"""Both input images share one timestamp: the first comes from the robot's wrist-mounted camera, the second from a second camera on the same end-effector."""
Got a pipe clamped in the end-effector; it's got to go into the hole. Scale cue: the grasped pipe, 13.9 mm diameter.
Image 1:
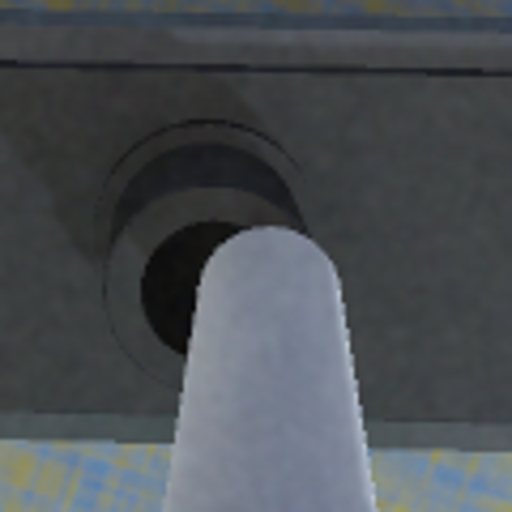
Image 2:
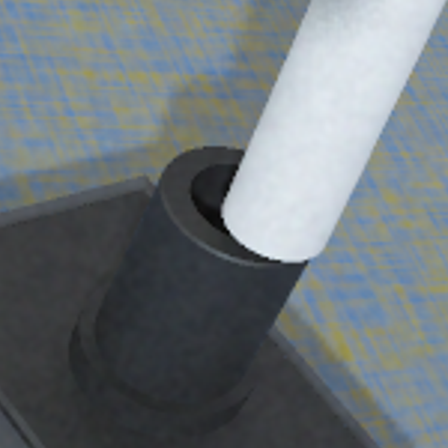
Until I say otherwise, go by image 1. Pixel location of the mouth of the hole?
(212, 291)
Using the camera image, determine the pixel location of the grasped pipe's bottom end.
(269, 296)
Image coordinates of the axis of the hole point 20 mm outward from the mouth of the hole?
(218, 340)
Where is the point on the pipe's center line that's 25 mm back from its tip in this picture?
(269, 359)
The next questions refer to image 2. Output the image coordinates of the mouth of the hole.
(244, 202)
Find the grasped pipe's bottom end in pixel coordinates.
(275, 223)
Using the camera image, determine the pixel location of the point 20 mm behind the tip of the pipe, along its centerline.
(330, 103)
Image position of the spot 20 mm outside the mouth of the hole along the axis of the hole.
(302, 89)
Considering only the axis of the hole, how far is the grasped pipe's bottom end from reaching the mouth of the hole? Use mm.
1.7 mm
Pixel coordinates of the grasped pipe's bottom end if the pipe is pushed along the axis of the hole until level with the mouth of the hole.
(270, 232)
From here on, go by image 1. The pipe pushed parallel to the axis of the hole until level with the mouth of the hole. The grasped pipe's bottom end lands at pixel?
(268, 292)
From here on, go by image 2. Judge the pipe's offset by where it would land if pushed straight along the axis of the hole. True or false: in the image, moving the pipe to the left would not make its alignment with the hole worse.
True
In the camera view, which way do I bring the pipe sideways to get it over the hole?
To the left
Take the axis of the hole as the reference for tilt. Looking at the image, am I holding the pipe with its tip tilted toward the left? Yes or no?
No
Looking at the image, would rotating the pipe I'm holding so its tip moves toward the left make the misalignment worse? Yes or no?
No
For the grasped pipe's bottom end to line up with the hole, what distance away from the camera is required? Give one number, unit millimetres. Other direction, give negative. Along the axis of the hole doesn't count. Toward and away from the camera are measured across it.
+3.0
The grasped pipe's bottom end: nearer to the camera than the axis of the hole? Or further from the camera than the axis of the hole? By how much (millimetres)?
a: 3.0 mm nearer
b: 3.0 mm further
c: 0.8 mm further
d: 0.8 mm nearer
a
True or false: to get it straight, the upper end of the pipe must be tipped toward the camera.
True
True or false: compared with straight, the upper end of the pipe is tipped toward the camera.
False
